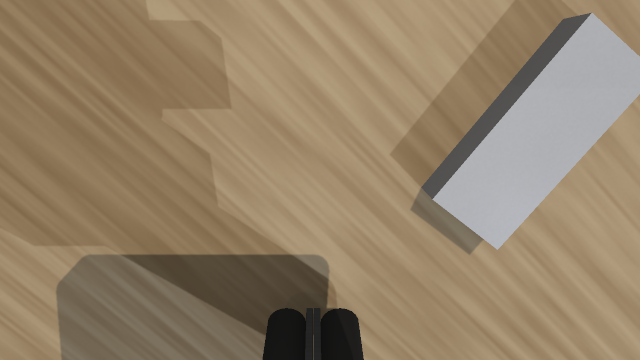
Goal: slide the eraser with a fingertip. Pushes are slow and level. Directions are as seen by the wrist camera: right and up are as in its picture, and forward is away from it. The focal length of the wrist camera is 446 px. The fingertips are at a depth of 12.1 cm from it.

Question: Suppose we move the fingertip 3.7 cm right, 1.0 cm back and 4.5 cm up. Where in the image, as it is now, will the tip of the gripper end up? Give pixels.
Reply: (460, 168)

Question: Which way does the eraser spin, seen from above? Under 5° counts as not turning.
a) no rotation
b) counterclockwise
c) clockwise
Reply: c
